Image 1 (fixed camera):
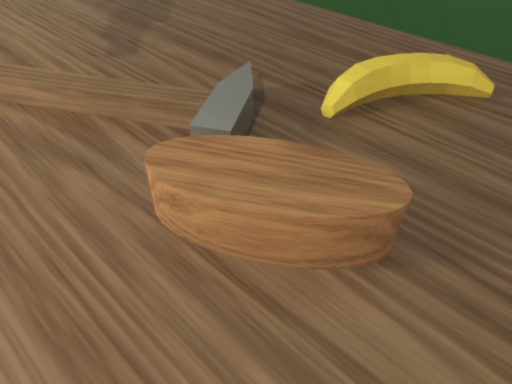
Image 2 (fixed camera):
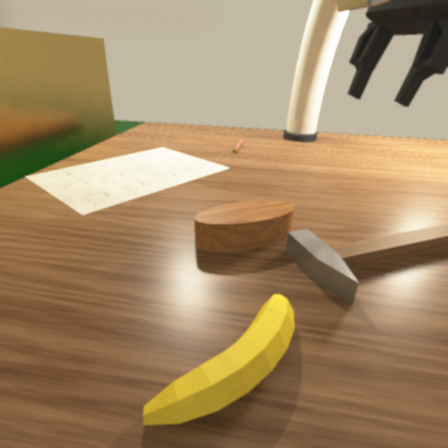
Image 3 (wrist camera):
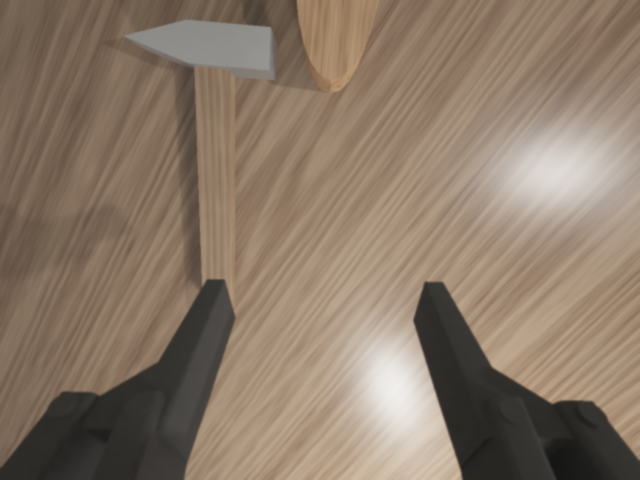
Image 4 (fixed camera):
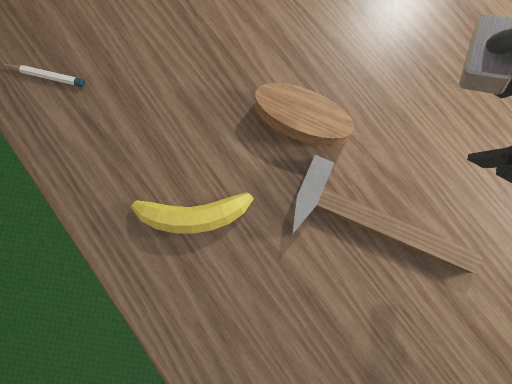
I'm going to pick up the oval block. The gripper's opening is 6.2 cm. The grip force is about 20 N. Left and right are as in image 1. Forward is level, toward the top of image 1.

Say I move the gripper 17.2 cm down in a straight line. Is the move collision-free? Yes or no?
No
